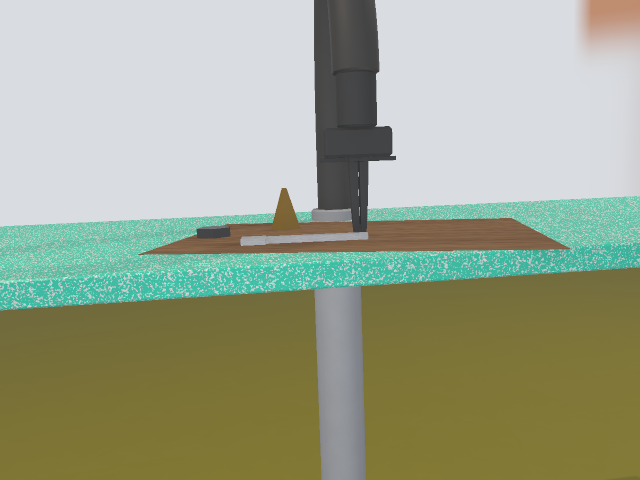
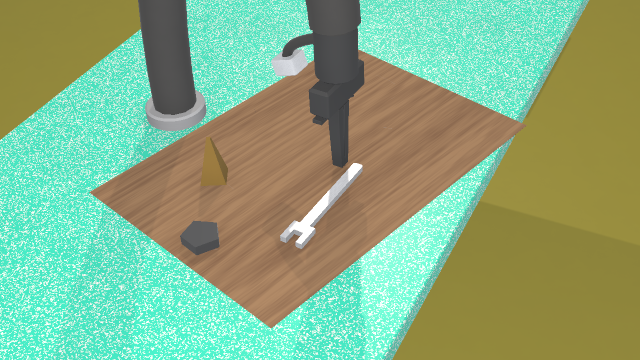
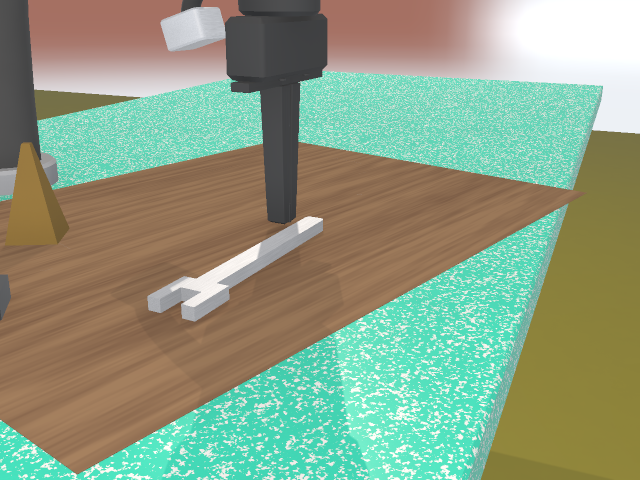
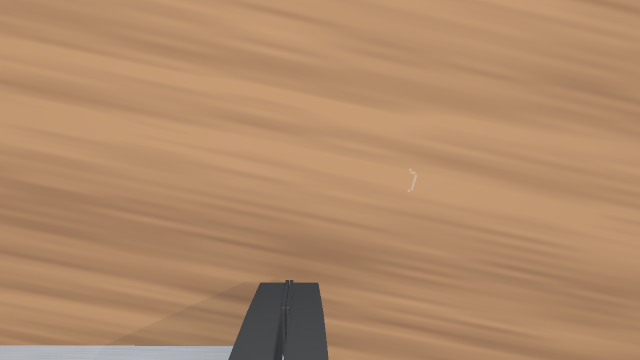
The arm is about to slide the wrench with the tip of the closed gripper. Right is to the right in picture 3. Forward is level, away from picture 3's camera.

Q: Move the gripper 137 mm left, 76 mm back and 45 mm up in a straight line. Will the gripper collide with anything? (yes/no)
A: no
